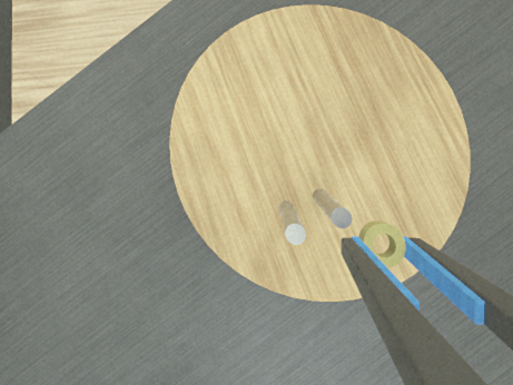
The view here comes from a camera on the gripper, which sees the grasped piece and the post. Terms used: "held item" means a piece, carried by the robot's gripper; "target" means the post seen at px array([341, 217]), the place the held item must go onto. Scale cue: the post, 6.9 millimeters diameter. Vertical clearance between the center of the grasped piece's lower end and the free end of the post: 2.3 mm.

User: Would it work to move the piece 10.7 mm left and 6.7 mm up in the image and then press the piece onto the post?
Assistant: Not yet. Swing the piece's tail end 9.6° left, pivoting on its leading end. Then make that move, and push it straight on.
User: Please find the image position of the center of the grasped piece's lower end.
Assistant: (378, 241)
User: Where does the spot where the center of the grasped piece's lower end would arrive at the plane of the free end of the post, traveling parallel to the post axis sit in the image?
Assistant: (376, 240)
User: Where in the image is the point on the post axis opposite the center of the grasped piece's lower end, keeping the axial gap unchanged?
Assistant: (342, 219)
